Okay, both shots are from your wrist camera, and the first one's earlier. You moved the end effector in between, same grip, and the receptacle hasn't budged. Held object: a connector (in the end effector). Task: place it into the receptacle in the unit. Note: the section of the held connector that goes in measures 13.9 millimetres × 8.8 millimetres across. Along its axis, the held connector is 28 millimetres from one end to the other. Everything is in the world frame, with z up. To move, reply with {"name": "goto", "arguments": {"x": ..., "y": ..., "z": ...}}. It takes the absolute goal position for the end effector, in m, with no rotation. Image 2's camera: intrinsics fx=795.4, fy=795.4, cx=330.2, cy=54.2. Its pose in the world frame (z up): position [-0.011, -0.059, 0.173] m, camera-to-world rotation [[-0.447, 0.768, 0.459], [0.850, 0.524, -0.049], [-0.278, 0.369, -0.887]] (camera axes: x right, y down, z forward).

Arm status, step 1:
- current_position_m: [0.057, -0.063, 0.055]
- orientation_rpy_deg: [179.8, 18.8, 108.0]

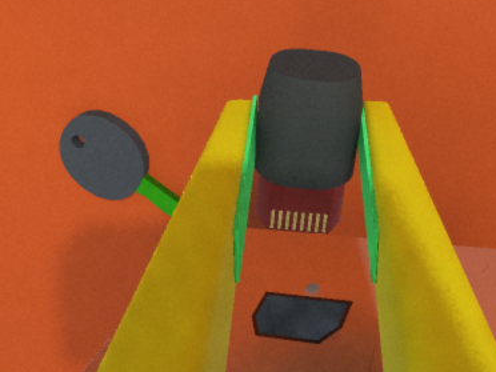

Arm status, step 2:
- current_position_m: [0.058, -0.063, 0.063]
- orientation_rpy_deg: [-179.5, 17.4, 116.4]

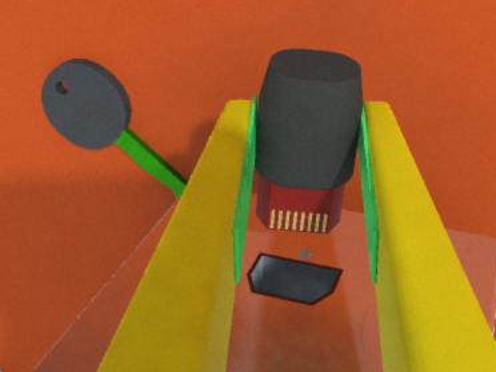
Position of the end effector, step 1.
[0.057, -0.063, 0.055]
